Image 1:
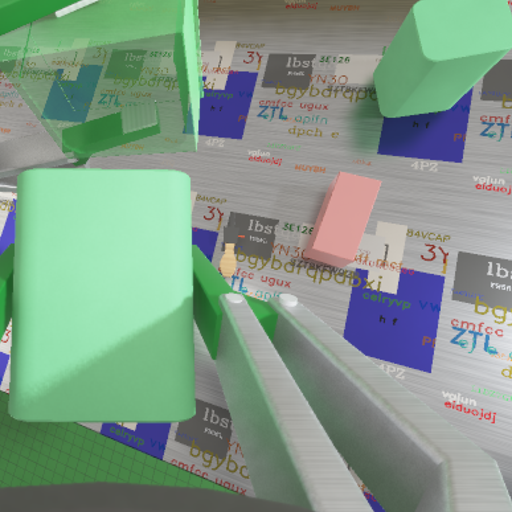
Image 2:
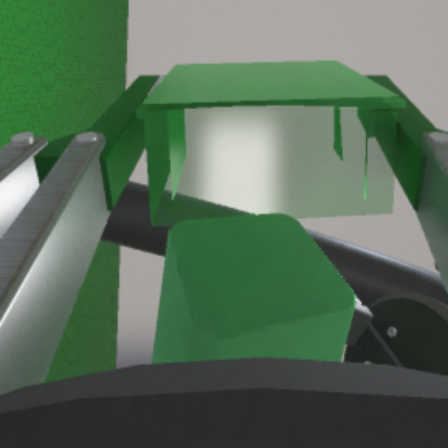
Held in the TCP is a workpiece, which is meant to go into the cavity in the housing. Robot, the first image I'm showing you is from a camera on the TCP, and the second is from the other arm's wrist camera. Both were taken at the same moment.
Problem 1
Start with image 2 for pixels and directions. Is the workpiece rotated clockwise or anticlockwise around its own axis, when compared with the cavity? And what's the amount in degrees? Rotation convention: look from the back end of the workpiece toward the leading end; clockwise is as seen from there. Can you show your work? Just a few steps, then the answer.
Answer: Across its leading end, its midline runs from (181, 270) to (322, 251)
Matched to the cavity, that would run from (180, 252) to (331, 267)
So it's rolled about 18° clockwise
Final answer: clockwise, 18°

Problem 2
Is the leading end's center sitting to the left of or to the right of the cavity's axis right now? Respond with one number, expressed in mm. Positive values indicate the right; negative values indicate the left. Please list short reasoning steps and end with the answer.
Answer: Leading end at (257, 260), cavity at (264, 171)
Gap along the axis ≈ 34.9 mm
Pushed straight in, it lands at (255, 170)
Its miss has a component of 9.4 px to the left
Scale that way ≈ 2.86 px/mm
Offset = 9.4 / 2.86 = 3.3 mm
Final answer: -3.3

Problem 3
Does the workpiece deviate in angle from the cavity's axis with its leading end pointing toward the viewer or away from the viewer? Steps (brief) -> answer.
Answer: Leading end at (257, 260)
30 mm back along its center line: (244, 327)
If it were straight, that would be at (258, 331)
The difference has a component of 3.2 px away from the viewer
At about 2.05 px/mm, that's 3.2 / 2.05 = 1.6 mm
Its back end leans asin(1.6 / 30) = 3° that way, so its leading end points toward the viewer
Final answer: toward

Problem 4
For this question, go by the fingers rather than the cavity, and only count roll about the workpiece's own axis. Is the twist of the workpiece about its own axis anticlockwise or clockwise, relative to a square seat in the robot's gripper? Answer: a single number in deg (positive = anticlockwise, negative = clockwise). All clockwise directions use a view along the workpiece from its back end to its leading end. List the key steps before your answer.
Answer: Across its leading end, its midline runs from (181, 270) to (322, 251)
Square in the fingers, that would run from (181, 270) to (322, 251)
So it's rolled about 0°
Final answer: 0
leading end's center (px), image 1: (103, 194)
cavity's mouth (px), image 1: (109, 112)
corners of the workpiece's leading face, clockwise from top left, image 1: (13, 168), (193, 169), (163, 211), (43, 210)
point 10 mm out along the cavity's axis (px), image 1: (106, 134)
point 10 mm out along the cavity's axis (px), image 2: (265, 198)
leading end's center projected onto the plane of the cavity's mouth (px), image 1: (113, 117)

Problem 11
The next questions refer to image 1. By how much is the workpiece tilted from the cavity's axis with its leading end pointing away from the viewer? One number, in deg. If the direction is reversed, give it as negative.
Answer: -8

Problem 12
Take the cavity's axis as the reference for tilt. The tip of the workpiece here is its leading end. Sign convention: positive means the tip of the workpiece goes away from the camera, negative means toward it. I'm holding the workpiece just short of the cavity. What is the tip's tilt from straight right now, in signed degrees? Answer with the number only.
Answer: -8

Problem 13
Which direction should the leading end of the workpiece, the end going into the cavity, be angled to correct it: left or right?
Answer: right

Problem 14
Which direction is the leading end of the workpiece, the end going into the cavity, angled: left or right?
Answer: left
